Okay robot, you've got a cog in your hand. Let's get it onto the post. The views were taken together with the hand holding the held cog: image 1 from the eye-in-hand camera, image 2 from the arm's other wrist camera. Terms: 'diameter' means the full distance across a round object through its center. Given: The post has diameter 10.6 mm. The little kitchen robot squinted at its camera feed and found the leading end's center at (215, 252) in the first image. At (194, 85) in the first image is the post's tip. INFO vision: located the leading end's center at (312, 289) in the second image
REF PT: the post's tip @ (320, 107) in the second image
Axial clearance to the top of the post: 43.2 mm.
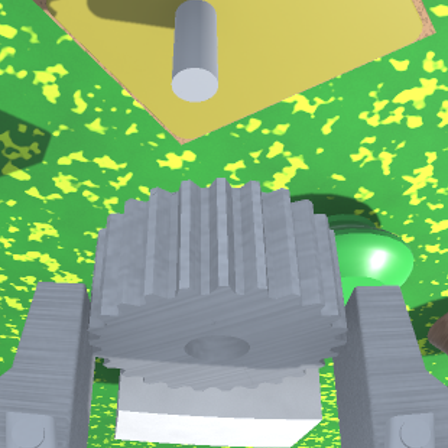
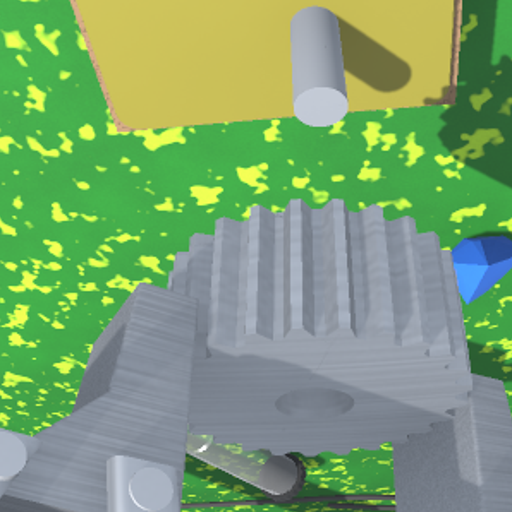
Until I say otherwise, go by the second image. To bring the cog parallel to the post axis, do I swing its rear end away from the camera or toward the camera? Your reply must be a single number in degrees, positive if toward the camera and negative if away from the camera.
0
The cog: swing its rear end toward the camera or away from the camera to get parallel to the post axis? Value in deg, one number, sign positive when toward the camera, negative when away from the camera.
0
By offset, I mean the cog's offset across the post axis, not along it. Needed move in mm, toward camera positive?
-3.2 mm
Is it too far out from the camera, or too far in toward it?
Too far in toward the camera, 3.2 mm.
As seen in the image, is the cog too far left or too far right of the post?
Too far left
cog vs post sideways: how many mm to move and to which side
3.2 mm, right
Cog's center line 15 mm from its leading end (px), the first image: (216, 327)
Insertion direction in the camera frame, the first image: [0.04, -0.75, 0.66]
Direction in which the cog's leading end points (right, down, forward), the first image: [0.03, -0.75, 0.66]
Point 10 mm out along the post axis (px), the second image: (323, 144)
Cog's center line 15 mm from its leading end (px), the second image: (314, 378)
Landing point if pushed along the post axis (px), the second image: (303, 96)
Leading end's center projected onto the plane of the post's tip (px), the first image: (214, 88)
